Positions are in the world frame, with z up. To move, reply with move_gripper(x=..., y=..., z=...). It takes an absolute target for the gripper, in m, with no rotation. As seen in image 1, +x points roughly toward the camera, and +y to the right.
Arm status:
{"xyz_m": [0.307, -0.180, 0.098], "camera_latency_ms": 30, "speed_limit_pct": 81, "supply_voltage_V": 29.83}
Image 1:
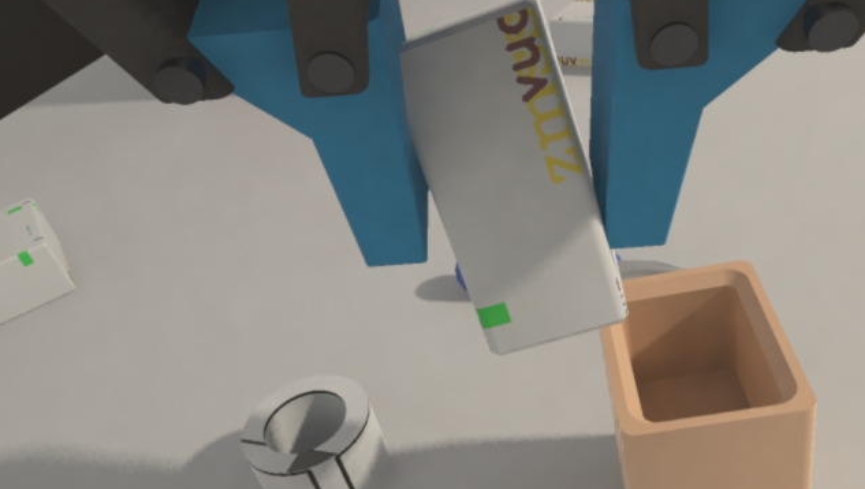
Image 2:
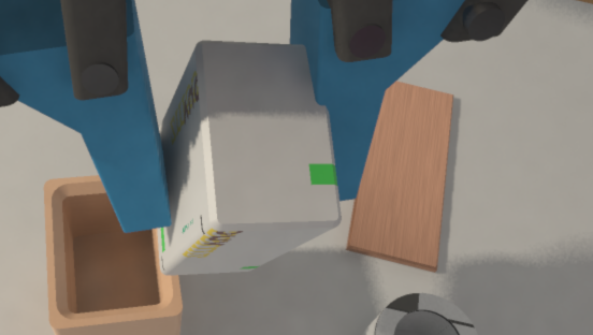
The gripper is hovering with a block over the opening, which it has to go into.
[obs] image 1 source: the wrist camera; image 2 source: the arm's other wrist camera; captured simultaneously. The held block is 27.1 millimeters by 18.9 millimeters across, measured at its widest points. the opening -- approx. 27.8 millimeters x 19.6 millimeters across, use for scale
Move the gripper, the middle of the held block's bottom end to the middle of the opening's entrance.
move_gripper(x=0.303, y=-0.162, z=0.086)
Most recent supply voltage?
29.83 V
